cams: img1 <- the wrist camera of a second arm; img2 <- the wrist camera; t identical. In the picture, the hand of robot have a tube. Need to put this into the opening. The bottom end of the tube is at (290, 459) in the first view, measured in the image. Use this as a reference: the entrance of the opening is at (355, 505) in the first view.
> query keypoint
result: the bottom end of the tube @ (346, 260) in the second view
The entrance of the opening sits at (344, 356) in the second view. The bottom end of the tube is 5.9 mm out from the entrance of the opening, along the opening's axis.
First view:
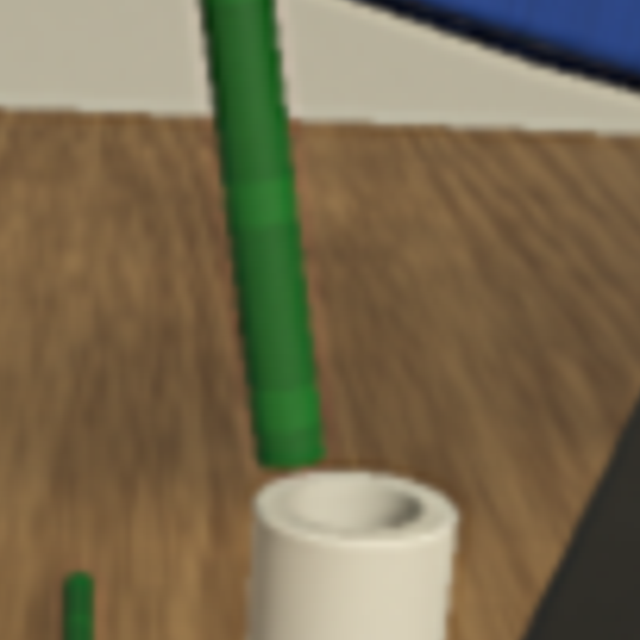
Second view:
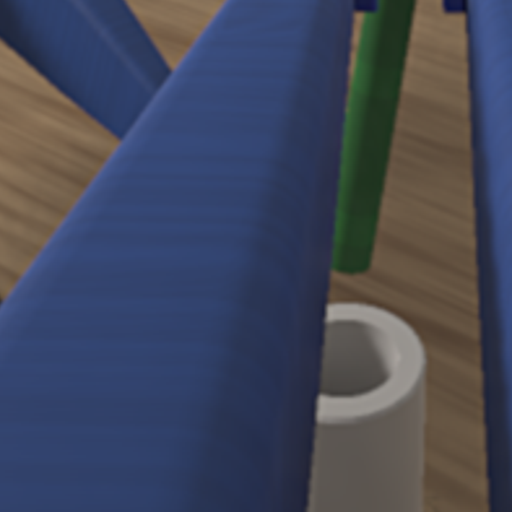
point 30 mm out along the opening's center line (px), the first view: (382, 171)
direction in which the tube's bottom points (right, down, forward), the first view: [0.12, 0.90, 0.41]
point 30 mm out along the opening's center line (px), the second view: (348, 101)
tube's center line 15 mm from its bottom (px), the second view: (368, 135)
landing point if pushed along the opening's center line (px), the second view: (345, 307)
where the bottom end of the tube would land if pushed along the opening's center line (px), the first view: (286, 522)
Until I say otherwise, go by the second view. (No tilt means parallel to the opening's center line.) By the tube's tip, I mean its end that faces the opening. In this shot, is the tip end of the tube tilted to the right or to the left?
It's tilted to the left.
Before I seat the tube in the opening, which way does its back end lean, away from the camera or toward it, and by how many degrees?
Away from the camera, by 5 degrees.
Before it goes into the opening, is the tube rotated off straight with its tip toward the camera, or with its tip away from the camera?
It's rotated with its tip toward the camera.
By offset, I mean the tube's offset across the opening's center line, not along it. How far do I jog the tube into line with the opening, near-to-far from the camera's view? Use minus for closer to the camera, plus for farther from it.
-8.2 mm
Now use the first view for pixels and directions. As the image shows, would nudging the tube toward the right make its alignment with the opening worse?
No
